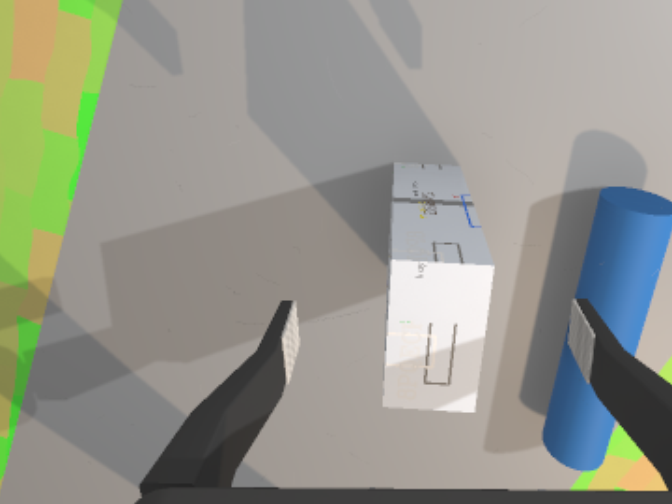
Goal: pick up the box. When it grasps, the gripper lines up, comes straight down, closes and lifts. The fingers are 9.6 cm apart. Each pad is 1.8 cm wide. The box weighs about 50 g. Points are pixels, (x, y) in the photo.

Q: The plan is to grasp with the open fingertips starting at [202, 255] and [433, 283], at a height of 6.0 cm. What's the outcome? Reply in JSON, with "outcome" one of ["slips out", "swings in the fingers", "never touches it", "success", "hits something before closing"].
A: {"outcome": "hits something before closing"}
